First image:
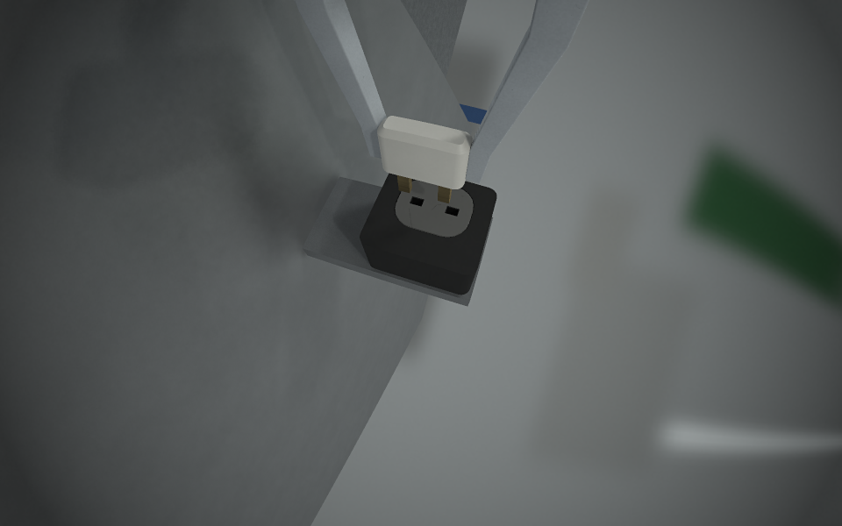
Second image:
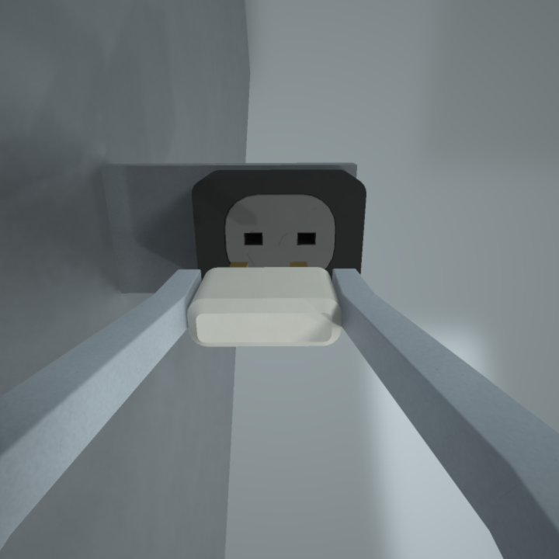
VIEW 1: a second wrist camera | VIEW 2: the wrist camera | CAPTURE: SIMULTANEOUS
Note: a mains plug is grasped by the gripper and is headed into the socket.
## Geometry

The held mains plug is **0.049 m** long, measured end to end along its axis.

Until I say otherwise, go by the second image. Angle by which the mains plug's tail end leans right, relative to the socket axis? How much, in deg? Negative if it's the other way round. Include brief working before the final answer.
Tip at (269, 266)
30 mm back along its center line: (266, 298)
If it were straight, that would be at (266, 298)
The difference has a component of 0.0 px left
At about 3.26 px/mm, that's 0.0 / 3.26 = 0.0 mm
Its tail end leans asin(0.0 / 30) = 0° that way
So: 0

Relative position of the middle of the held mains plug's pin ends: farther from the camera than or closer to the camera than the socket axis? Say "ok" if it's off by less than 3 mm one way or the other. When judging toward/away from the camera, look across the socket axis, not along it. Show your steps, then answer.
The second image: tip at (269, 266), socket at (279, 238)
The first image: tip at (424, 194), socket at (434, 206)
Let g be the gap along the axis, d the offset away from the second image's camera, and s the offset to the right in the second image
s ≈ -3.8 mm
In the second image it looks 10.4 mm out along the axis: 0.26 g + 0.96 d + 0.04 s = 10.4
In the first image it looks 6.1 mm out along the axis: 0.54 g - 0.8 d - 0.27 s = 6.1
Solving: g = 18.3 mm, d = 6.0 mm
So: farther

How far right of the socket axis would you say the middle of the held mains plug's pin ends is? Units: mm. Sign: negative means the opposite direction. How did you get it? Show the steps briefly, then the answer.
Tip at (269, 266), socket at (279, 238)
Gap along the axis ≈ 18.2 mm
Pushed straight in, it lands at (270, 252)
Its miss has a component of 9.1 px left
Scale that way ≈ 2.4 px/mm
Offset = 9.1 / 2.4 = 3.8 mm
So: -3.8

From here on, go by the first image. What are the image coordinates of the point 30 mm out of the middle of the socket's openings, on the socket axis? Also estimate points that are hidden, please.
(435, 175)

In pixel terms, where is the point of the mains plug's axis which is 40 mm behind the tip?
(424, 143)

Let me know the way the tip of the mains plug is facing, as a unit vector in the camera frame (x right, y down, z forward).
[0.00, 0.40, 0.92]

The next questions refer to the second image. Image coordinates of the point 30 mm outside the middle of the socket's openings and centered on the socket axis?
(279, 261)

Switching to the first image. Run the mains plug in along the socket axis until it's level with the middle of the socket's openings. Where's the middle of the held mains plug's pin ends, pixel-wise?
(424, 212)

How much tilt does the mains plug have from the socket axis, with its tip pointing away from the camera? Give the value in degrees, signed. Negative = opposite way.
0
